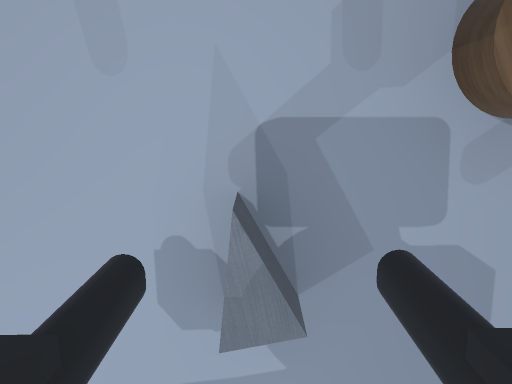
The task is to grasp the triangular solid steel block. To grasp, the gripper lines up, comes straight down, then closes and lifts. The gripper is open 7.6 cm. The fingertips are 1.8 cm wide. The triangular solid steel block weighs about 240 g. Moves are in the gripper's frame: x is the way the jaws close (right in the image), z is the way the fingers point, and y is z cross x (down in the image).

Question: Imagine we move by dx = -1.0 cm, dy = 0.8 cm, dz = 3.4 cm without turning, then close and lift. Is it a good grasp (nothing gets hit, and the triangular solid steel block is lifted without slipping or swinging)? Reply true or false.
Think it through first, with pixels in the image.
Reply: Open fingertips: [147, 263] and [328, 260]
Their height above the table: 1.1 cm
Way in: clear.
The fingers overlap it by 2.4 cm from their tips.
Width at the pads: 2.0 cm
Once gripped, the pads press on it about 20° from head-on.
Weight: about 240 g
Center of mass: [253, 282], 0.6 cm horizontally from the middle of where it's gripped
The pads can hold that.
Answer: true
